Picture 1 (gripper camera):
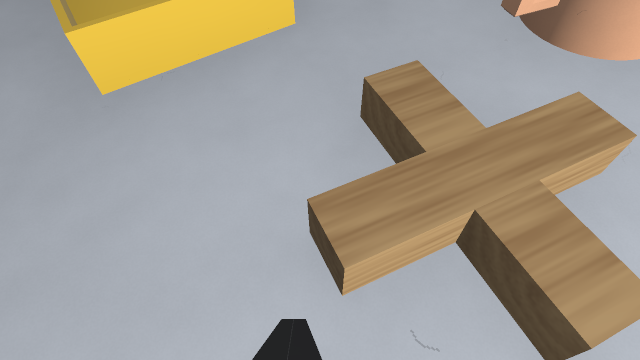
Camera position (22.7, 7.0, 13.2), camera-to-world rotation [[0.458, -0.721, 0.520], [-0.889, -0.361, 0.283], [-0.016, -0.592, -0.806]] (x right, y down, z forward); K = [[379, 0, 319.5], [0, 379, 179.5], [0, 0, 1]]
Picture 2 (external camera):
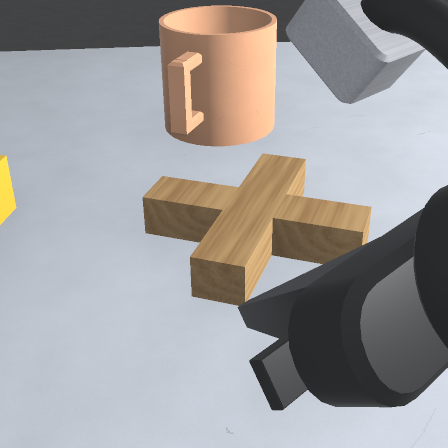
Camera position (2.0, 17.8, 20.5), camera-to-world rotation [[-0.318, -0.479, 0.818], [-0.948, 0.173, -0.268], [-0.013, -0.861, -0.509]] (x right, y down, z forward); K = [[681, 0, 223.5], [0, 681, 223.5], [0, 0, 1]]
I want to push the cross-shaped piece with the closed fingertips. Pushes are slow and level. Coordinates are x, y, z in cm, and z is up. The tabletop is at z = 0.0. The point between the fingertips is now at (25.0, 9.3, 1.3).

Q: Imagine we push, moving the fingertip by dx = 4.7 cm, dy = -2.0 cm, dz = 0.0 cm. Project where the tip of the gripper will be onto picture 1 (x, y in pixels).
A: (409, 234)

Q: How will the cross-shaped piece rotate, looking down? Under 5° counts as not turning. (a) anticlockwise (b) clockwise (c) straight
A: c

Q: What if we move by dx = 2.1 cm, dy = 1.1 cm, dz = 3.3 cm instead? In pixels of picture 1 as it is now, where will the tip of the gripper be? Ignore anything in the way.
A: (290, 205)
